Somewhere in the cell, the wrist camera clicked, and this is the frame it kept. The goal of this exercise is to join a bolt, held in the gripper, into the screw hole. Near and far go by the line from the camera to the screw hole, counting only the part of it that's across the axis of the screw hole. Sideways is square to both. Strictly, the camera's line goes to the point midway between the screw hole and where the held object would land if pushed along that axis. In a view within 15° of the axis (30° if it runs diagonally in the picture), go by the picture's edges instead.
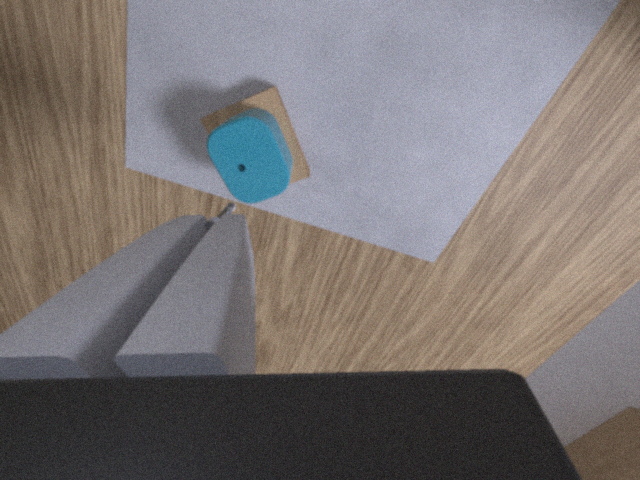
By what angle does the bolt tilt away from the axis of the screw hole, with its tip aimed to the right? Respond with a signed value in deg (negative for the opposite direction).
5.7
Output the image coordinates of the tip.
(232, 205)
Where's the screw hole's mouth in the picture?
(241, 168)
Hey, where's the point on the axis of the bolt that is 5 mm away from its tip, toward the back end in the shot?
(227, 211)
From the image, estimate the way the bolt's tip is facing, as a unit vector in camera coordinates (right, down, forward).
[0.09, -0.52, 0.85]
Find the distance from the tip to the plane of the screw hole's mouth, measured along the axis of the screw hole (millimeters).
40 mm
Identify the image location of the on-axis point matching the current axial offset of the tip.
(218, 203)
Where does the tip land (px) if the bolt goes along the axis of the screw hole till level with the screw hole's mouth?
(251, 169)
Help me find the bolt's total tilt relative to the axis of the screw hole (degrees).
6.3 deg
